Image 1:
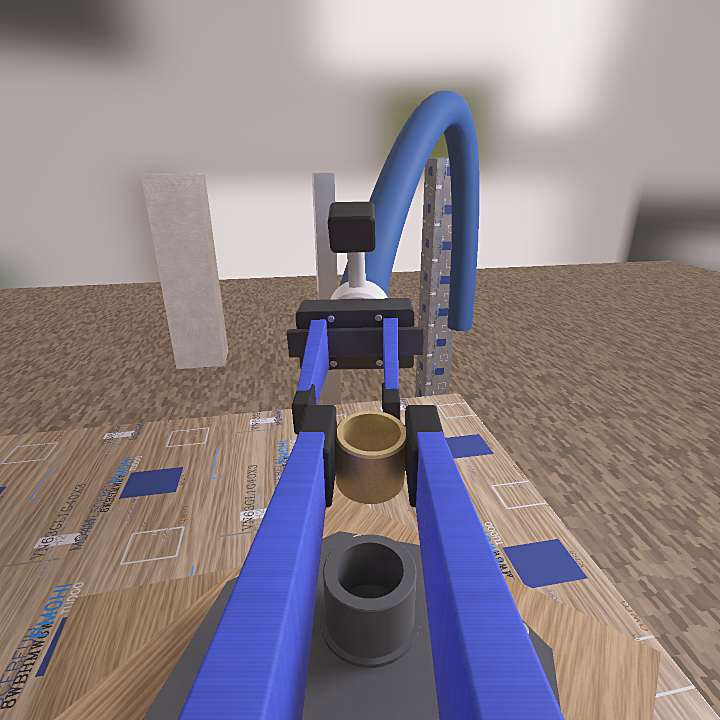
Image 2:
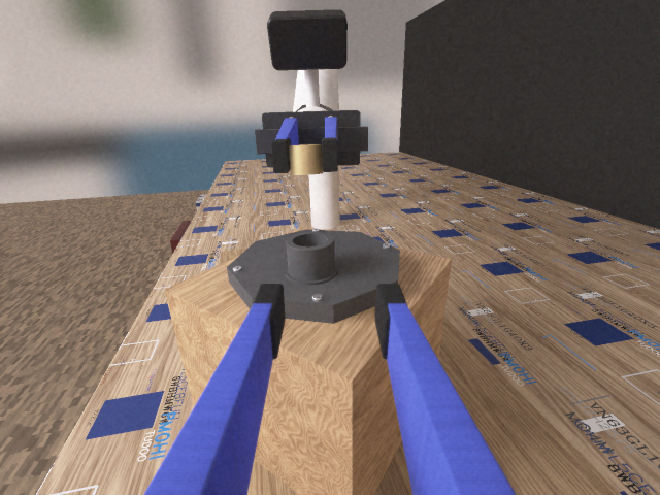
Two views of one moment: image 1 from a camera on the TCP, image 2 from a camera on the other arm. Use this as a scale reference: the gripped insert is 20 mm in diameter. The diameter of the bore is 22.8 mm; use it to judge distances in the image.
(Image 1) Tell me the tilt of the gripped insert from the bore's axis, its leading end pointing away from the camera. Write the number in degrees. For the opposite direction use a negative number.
7
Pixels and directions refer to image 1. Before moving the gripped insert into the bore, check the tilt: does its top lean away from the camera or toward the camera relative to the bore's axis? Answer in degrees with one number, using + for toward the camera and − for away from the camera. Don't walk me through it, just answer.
7
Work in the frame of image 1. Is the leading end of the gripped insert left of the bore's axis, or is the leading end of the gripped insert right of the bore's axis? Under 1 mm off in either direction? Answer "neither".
neither
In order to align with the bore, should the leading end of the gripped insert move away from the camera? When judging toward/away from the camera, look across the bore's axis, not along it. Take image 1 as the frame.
Yes
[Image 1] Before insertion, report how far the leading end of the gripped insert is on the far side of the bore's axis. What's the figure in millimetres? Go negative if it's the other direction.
-4.9
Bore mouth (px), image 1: (369, 568)
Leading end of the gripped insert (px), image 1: (369, 477)
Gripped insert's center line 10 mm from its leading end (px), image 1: (370, 451)
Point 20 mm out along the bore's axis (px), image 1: (369, 522)
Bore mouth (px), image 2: (310, 239)
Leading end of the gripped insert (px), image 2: (307, 174)
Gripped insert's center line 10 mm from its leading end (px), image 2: (305, 157)
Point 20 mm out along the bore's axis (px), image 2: (308, 210)
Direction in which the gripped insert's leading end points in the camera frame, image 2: [0.05, 0.96, 0.27]
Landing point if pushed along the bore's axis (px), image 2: (310, 237)
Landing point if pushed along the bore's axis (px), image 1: (370, 581)
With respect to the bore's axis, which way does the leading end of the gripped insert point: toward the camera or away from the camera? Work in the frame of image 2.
Toward
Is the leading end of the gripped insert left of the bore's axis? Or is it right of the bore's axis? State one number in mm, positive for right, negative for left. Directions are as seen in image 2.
0.2
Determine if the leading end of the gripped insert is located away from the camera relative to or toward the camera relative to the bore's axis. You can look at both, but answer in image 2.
Away
